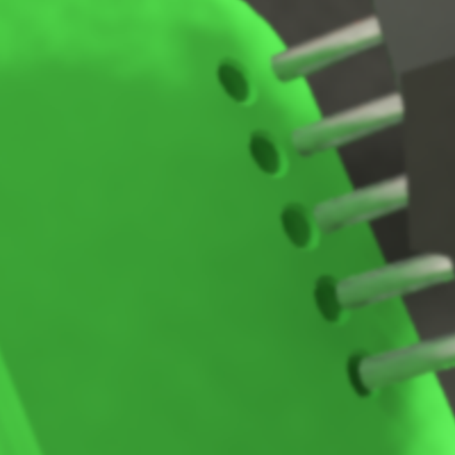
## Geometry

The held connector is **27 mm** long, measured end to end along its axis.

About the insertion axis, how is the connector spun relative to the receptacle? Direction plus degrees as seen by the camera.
CW 4°

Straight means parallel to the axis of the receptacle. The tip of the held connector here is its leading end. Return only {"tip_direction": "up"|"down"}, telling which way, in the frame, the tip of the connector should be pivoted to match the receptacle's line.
{"tip_direction": "down"}

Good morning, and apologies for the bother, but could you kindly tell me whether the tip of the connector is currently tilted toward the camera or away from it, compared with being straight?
Toward

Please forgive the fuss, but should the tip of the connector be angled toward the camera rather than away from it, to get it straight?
No

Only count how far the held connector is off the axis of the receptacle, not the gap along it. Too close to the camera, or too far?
Too far.

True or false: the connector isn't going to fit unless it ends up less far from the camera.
True
